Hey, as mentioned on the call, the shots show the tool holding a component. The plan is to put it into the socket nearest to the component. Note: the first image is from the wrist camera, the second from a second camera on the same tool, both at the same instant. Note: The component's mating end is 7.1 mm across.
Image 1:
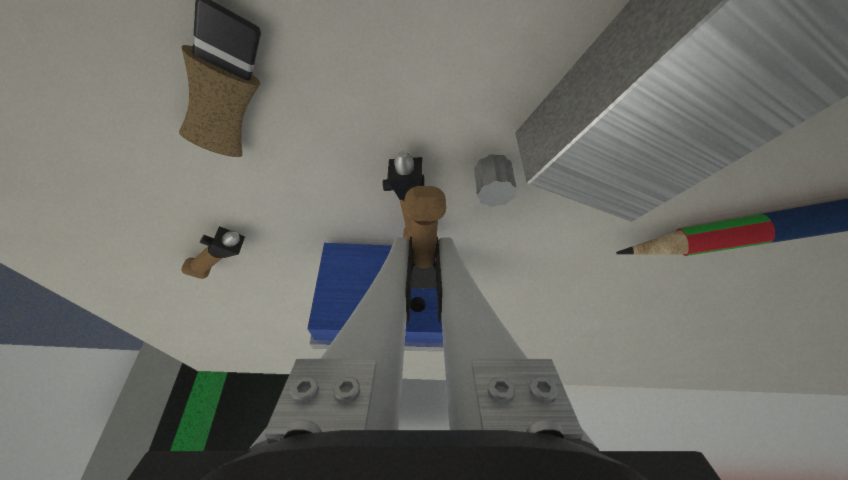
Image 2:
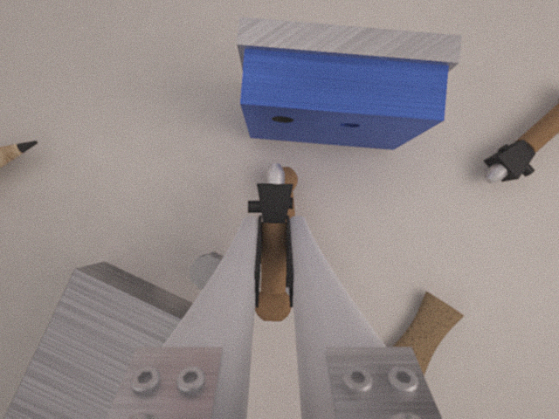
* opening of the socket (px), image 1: (417, 304)
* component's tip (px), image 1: (423, 285)
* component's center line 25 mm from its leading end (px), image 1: (423, 253)
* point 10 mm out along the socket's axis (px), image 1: (419, 296)
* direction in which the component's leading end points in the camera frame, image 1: [-0.02, 0.63, 0.78]
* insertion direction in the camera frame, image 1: [-0.08, 0.54, 0.84]
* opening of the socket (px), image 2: (282, 119)
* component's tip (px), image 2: (275, 163)
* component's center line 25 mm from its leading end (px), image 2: (274, 231)
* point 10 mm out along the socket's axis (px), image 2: (280, 147)
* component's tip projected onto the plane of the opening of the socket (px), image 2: (278, 121)
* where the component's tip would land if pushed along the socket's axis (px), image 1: (420, 298)

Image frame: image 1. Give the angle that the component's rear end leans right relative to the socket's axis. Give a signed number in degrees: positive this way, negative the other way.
-5

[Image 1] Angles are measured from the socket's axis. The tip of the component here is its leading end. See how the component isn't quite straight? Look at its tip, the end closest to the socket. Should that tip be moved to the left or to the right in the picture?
Left

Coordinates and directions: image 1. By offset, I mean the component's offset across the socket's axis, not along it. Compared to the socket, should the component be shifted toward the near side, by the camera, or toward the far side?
Toward the near side, 3 mm.

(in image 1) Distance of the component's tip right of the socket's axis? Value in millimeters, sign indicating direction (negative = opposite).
1

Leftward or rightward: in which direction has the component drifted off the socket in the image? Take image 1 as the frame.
Rightward

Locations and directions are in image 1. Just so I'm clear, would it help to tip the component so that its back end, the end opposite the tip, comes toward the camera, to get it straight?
Yes

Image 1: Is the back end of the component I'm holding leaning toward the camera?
No.
